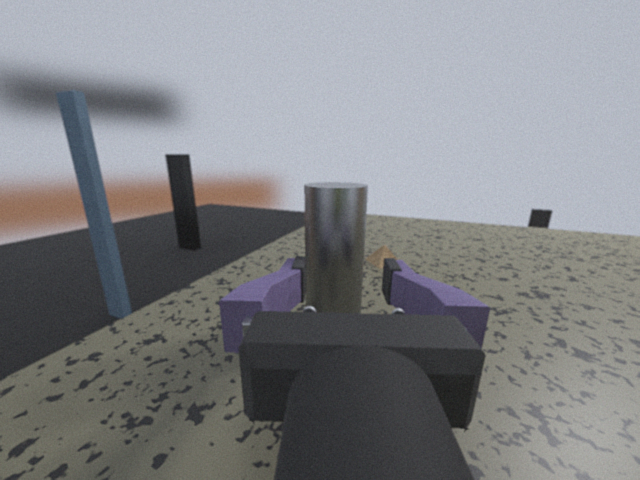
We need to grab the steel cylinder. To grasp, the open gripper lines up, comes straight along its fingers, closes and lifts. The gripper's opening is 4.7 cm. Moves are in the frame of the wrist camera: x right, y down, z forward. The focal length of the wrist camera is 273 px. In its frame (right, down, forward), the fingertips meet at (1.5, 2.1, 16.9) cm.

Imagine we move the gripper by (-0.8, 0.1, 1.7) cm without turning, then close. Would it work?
No.
